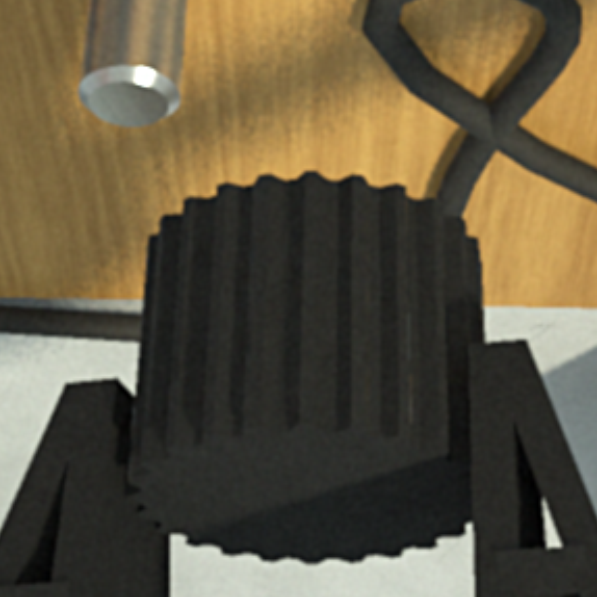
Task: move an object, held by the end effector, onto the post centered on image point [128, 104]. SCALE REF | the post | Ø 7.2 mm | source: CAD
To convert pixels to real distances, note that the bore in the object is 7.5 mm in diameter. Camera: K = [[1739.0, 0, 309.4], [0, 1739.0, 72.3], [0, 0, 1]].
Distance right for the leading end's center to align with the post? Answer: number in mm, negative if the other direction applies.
-14
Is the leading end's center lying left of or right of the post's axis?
Right
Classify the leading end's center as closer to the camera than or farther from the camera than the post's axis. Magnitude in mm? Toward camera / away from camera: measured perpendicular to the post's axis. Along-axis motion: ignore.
17 mm farther
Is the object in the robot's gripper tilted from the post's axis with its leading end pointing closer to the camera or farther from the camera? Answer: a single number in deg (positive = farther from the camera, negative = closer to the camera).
0
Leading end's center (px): (313, 260)
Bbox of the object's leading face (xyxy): [159, 179, 467, 330]
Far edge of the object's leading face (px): (303, 331)
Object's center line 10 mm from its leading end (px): (311, 377)
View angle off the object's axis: 61°
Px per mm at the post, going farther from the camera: 8.0
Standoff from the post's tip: 2 mm
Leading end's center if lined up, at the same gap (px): (126, 127)
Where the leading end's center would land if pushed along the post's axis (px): (314, 238)
